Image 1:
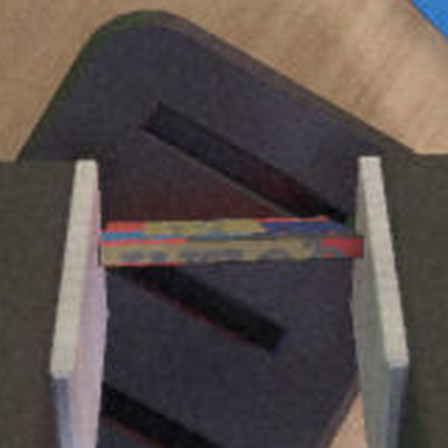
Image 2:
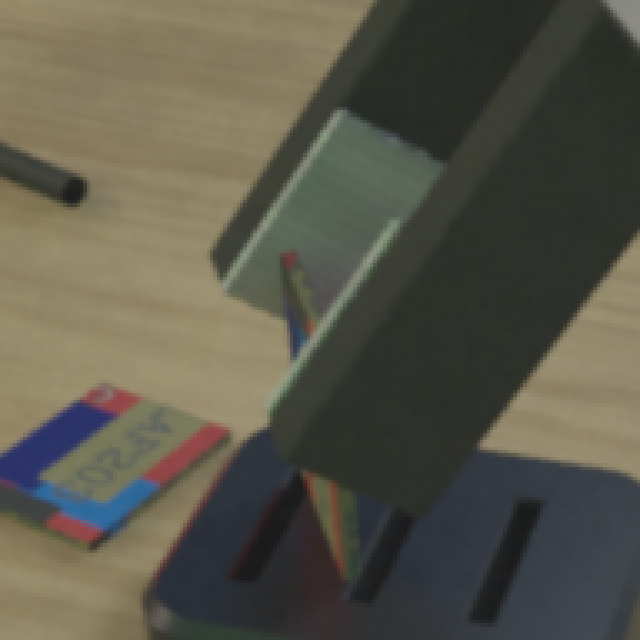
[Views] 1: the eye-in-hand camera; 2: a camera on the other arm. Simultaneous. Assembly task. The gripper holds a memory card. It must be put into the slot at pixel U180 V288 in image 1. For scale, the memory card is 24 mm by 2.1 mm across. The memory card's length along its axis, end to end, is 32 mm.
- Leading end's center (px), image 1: (218, 229)
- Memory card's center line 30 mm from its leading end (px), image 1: (232, 249)
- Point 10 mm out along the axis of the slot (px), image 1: (180, 301)
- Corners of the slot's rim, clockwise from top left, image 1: (89, 220), (285, 330), (271, 355), (75, 245)
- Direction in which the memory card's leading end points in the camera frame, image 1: [-0.14, 0.09, 0.99]
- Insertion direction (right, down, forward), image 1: [-0.12, 0.04, 0.99]
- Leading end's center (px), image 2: (331, 524)
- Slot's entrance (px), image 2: (389, 538)
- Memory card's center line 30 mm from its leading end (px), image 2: (310, 314)
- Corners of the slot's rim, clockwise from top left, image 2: (406, 480), (429, 484), (371, 602), (346, 597)
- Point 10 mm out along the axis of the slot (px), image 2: (388, 472)
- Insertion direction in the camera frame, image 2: [0.00, 0.81, 0.58]
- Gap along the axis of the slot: 0 mm
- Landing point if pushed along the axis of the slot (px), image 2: (331, 527)
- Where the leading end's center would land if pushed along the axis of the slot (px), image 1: (218, 229)
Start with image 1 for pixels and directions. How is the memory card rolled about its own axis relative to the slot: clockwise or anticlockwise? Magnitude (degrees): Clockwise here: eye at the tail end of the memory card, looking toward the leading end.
Anticlockwise, 30.8°
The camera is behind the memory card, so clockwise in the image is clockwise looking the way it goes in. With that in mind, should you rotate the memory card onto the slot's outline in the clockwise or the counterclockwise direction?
Rotate it in the clockwise direction.
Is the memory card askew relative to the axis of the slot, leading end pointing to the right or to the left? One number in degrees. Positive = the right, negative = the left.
-1.2
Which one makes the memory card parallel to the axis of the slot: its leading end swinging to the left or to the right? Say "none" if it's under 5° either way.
none
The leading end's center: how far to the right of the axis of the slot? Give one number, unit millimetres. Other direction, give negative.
4
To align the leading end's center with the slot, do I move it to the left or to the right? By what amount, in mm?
Left, 4 mm
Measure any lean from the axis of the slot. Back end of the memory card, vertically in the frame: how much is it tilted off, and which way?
2.5°, up
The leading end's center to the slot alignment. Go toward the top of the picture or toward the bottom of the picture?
Down
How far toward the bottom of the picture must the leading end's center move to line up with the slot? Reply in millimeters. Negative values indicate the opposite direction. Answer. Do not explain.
6
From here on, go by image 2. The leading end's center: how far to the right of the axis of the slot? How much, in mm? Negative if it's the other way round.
-7
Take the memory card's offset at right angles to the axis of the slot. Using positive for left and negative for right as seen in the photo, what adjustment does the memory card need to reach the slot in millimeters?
-7 mm
